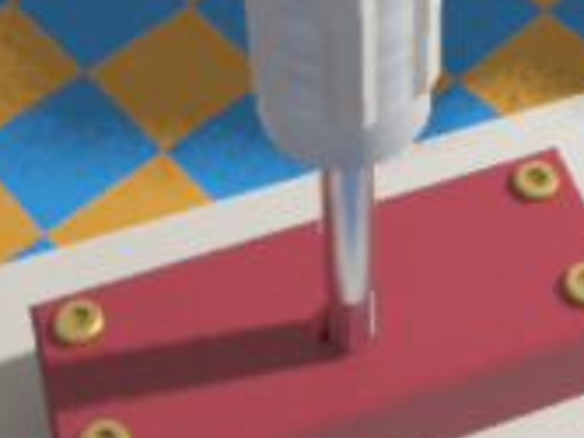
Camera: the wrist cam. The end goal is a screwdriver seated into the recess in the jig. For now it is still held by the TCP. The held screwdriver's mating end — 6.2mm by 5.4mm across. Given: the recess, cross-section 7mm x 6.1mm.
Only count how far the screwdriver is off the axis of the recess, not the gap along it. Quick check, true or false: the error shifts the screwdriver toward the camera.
True
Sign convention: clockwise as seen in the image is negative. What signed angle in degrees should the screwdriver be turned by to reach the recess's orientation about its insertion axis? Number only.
20.3
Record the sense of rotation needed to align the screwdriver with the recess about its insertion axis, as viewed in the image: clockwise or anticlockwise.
anticlockwise
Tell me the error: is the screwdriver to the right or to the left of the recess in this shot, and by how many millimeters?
To the right, 1.5 millimeters
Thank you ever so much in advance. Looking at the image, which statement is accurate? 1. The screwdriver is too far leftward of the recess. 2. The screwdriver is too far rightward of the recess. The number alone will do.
2
